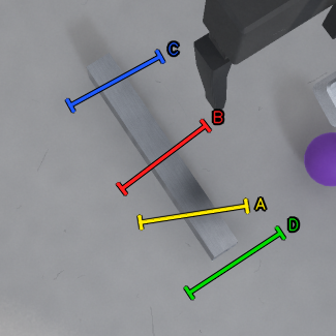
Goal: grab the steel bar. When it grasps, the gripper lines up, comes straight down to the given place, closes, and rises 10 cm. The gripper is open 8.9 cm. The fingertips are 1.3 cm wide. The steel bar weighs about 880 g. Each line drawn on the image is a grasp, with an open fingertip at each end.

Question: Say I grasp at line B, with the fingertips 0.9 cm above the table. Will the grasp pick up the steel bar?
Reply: Yes.
